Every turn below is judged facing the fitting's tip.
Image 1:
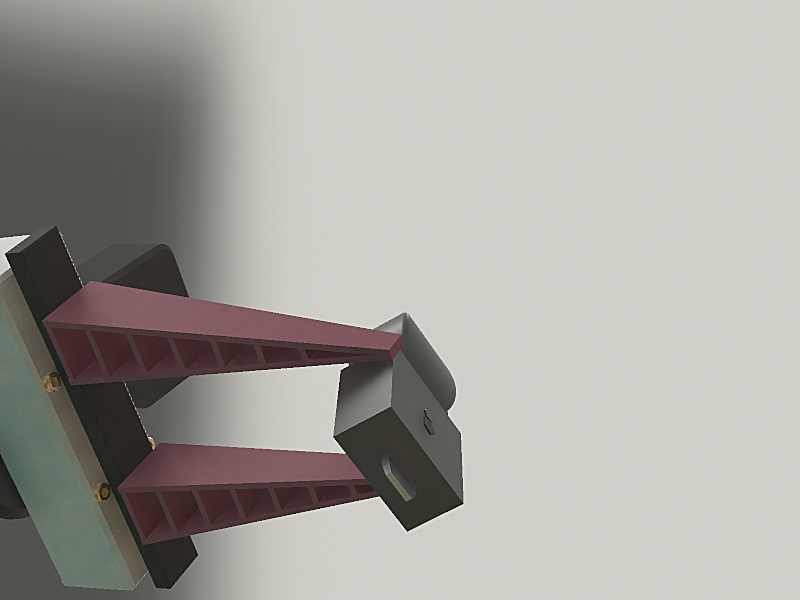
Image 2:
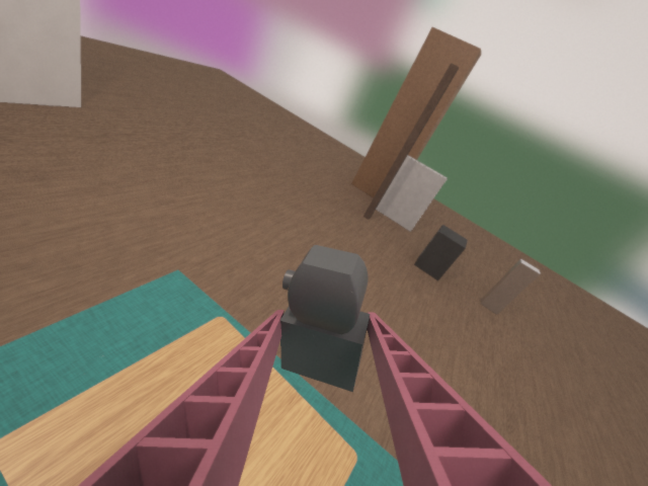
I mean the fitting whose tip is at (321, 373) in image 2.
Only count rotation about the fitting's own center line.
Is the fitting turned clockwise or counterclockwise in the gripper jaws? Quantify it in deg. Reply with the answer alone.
16° counterclockwise
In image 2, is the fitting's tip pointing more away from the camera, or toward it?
Away
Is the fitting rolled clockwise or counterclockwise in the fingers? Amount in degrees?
16° counterclockwise
